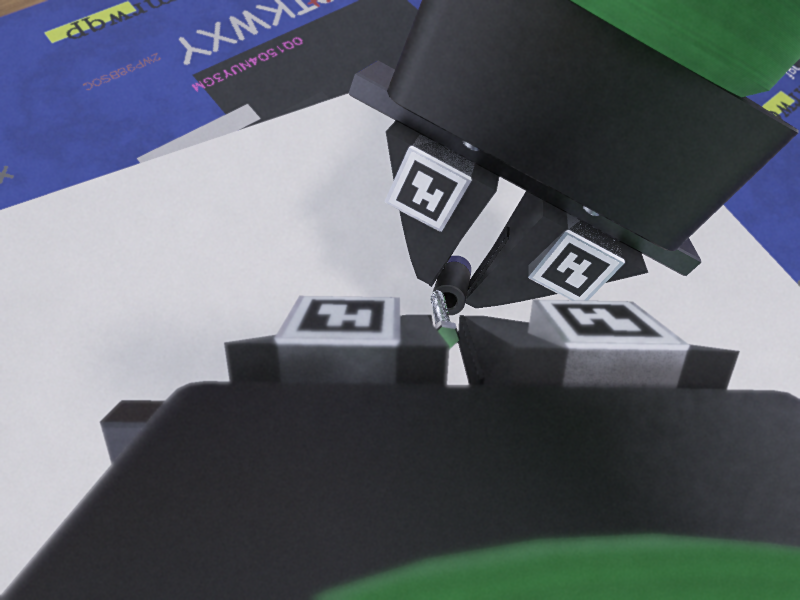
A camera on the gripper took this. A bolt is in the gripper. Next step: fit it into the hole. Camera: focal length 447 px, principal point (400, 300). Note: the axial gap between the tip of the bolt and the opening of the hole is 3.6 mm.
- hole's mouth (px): (447, 301)
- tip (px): (437, 296)
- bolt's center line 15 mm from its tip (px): (441, 317)
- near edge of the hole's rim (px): (450, 293)
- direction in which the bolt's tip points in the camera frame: [0.00, -0.37, 0.93]
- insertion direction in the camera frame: [0.22, -0.46, 0.86]
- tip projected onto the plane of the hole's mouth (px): (438, 291)

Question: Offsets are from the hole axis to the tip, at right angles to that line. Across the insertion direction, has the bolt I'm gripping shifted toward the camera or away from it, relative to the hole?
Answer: It has shifted toward the camera.

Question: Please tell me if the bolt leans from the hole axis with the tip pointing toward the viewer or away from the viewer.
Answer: away

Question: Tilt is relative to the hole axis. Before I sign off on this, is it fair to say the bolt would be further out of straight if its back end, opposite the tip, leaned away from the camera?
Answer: No
